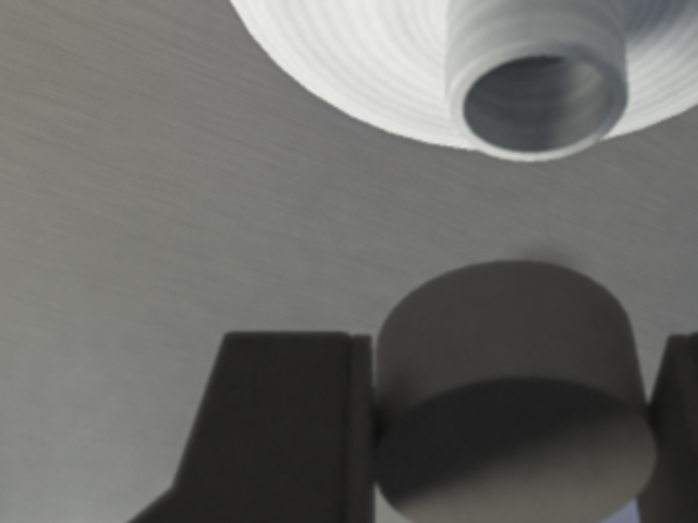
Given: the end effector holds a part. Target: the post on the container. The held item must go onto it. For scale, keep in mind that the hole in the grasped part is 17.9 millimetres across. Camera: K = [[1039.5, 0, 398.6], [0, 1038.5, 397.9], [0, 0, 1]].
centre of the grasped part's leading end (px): [503, 352]
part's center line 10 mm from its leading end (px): [511, 445]
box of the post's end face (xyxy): [445, 42, 629, 162]
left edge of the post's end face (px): [446, 113]
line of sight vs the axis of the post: 51°
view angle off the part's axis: 48°
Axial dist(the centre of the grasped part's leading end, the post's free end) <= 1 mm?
no
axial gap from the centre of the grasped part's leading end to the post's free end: 23.2 mm
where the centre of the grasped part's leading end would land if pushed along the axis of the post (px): [498, 133]
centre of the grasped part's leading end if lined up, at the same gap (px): [546, 332]
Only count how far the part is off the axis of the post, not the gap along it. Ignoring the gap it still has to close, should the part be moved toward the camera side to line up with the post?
Yes
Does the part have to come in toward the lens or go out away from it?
in
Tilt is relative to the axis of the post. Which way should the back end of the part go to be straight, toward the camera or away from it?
Away from the camera, by 16°.
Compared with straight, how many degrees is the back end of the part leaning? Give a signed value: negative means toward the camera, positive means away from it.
-16°
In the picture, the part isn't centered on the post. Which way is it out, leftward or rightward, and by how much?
Leftward, 3.7 mm
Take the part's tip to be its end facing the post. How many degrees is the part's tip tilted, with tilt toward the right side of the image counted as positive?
-3°
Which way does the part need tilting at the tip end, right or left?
Right
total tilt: 16°
